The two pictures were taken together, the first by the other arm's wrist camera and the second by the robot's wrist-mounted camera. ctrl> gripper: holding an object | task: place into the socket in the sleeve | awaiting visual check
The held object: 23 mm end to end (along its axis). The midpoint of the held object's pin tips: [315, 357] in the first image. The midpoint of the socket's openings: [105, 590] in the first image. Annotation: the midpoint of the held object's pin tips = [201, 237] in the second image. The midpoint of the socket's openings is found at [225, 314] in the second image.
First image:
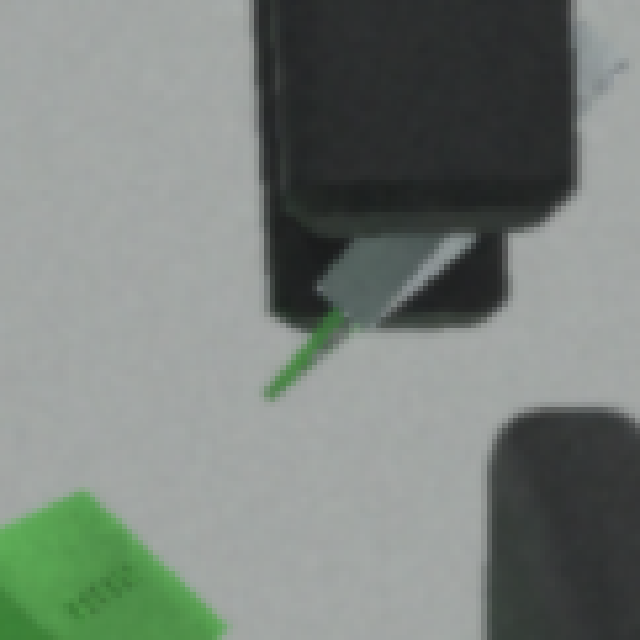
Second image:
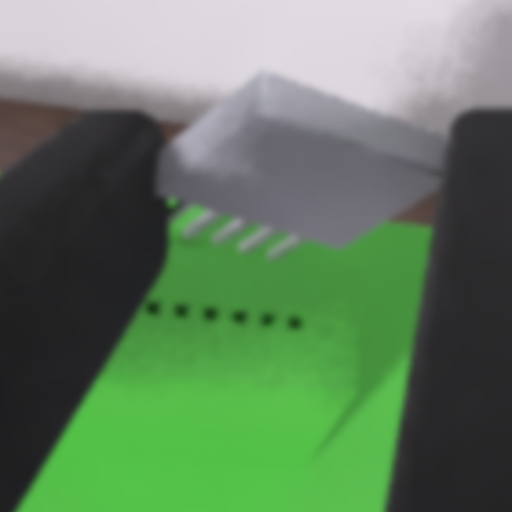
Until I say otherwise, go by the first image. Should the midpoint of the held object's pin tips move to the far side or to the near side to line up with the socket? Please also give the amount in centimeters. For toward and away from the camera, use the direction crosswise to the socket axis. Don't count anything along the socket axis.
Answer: Near side, 0.45 cm
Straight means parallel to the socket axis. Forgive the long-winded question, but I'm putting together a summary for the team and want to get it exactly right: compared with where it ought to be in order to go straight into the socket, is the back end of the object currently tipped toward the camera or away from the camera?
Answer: Toward
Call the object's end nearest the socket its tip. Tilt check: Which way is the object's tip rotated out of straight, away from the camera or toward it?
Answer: The tip is rotated 21° away from the camera.
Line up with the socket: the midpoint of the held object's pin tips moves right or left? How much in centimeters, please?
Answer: 0.00 cm
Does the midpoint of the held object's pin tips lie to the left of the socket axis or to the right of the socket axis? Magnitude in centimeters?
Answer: 0.00 cm
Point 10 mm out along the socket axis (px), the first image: [224, 457]
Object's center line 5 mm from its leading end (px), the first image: [367, 298]
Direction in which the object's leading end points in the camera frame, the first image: [-0.58, 0.70, 0.42]
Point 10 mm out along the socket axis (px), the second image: [244, 272]
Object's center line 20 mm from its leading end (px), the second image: [339, 141]
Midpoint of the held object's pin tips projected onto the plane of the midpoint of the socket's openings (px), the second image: [173, 312]
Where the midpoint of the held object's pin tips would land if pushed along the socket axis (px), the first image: [121, 574]
